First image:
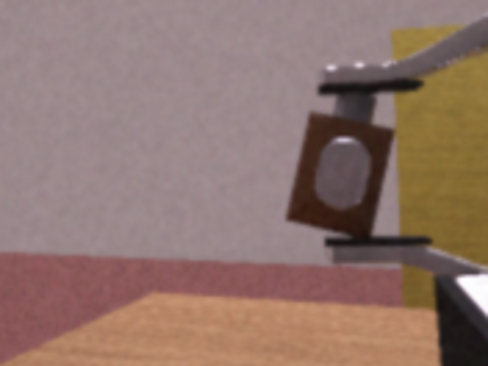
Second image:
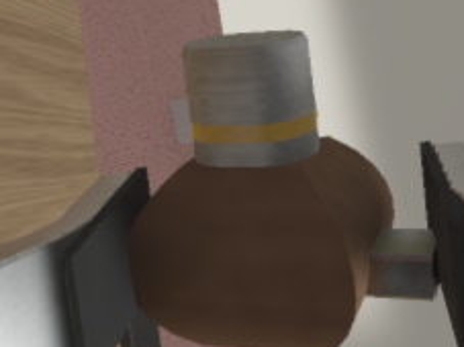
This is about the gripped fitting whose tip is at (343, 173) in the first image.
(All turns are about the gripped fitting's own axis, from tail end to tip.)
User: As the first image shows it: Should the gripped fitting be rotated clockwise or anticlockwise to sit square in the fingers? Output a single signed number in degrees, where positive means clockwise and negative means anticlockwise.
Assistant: -15
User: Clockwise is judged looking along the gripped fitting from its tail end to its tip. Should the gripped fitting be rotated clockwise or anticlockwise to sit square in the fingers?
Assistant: Clockwise
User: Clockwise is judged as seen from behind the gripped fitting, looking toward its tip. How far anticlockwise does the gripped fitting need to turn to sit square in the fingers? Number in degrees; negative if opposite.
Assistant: -15
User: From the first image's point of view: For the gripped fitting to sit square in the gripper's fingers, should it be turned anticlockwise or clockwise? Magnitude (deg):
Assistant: Anticlockwise, 15 degrees
